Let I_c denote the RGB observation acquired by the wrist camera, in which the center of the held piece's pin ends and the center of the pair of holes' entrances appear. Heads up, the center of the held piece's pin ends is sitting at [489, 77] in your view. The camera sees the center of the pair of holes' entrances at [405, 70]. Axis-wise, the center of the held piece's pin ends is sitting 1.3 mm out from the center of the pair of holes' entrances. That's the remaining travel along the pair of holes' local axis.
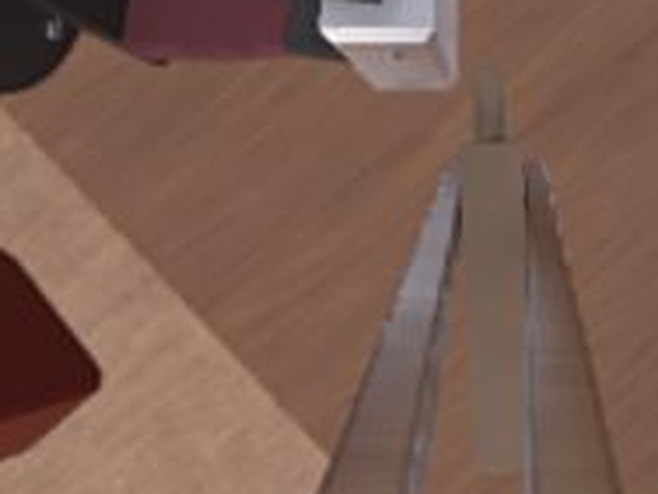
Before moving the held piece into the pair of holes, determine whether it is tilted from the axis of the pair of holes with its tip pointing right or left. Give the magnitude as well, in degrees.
Left, 4°
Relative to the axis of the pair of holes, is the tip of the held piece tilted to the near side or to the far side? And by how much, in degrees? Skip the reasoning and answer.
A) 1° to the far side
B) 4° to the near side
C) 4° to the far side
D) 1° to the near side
B
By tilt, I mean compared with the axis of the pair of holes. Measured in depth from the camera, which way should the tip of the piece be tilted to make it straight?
Away from the camera
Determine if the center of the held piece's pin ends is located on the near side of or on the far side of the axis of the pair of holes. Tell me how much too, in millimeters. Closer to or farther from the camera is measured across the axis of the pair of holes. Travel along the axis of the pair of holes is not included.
Hard to tell from this view: somewhere between 5 mm to the near side and 7 mm to the far side. A closer look or another angle would help.
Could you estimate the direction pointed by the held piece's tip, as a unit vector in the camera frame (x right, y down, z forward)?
[-0.06, -1.00, 0.00]
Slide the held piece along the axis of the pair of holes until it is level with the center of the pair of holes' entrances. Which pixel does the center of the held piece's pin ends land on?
[489, 70]
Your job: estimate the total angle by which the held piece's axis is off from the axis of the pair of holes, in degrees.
6°
